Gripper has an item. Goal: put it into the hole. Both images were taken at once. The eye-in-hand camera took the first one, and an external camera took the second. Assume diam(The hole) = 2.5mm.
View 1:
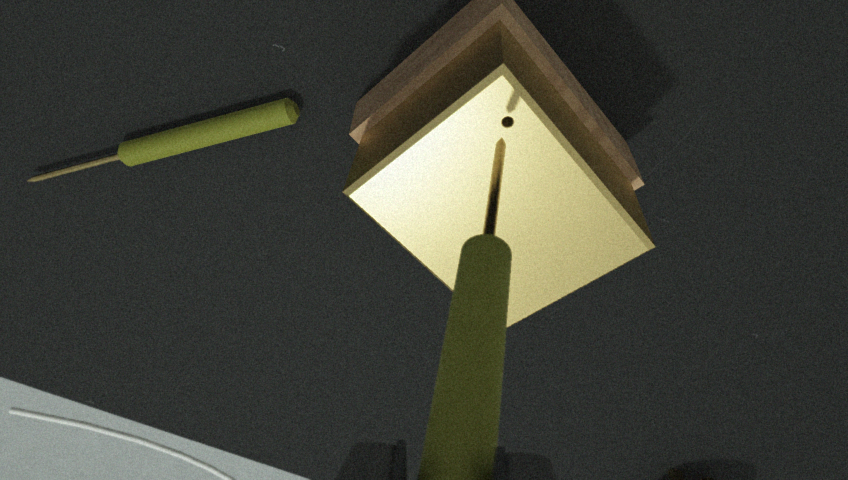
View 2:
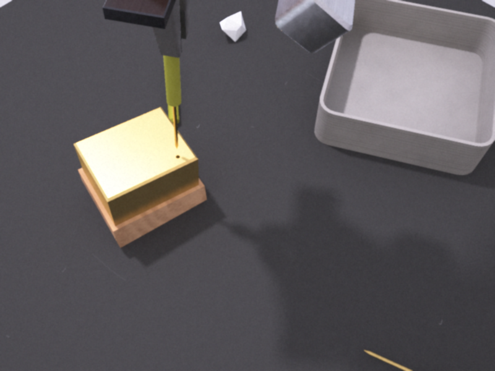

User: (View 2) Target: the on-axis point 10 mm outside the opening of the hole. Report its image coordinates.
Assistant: (177, 147)

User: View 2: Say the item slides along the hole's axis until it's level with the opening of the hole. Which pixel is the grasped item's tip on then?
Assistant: (177, 154)

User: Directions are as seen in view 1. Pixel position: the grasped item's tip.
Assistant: (501, 137)

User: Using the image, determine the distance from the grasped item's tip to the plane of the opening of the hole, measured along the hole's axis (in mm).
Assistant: 6

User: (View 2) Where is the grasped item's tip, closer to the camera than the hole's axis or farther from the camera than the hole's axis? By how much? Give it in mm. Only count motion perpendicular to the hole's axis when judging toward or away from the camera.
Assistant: 1 mm farther

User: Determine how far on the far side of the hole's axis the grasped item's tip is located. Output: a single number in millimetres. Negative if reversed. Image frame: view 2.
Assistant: 1

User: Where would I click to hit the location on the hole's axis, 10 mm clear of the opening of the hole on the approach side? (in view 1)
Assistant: (509, 143)

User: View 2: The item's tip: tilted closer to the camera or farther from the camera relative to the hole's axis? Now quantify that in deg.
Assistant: 5° closer

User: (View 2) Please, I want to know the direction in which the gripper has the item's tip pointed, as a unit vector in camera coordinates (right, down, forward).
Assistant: [-0.07, 0.60, 0.80]

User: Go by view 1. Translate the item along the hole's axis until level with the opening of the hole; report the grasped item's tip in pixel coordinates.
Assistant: (501, 124)

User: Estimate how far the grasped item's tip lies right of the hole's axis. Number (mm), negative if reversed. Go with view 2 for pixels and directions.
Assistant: 0

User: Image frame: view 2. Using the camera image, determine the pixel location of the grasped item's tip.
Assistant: (176, 148)

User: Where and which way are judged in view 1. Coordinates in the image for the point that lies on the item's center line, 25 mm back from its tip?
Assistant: (493, 202)

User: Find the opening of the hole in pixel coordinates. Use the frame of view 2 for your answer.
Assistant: (177, 156)

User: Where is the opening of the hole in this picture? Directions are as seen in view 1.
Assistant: (507, 122)
